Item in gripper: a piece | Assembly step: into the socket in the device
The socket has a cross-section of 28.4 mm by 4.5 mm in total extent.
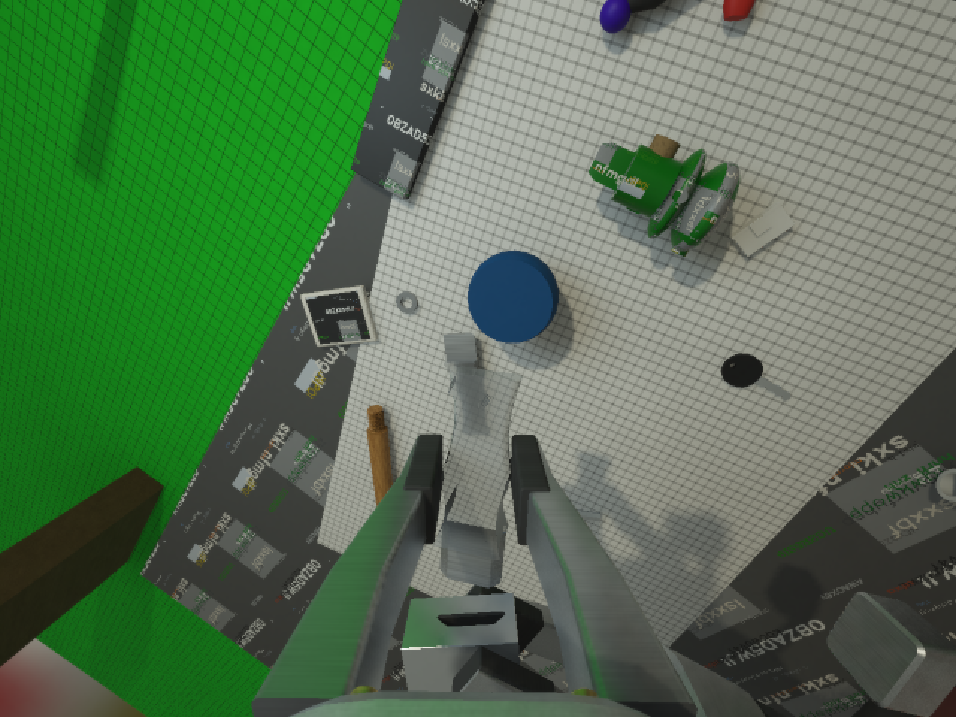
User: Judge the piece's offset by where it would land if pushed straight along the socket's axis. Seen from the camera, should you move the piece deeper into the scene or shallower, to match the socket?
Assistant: Shallower
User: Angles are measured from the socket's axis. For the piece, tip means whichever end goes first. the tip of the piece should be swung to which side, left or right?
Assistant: right
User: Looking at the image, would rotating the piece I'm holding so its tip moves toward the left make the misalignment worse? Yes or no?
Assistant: Yes
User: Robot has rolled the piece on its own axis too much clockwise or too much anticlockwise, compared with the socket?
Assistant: clockwise
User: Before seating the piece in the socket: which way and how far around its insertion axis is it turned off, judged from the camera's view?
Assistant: clockwise 12°
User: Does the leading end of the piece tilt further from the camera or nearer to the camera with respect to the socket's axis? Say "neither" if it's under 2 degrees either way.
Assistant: neither
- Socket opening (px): (471, 619)
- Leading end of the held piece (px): (468, 579)
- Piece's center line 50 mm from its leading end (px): (477, 478)
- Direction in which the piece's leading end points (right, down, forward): [-0.08, 0.97, 0.25]
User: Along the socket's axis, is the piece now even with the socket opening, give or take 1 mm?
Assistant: No
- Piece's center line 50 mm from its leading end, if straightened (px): (458, 479)
